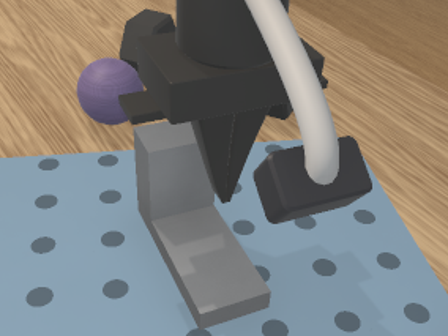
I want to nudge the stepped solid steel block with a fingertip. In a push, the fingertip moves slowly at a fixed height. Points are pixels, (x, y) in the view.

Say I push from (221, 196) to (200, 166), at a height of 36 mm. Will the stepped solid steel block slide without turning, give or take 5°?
No.
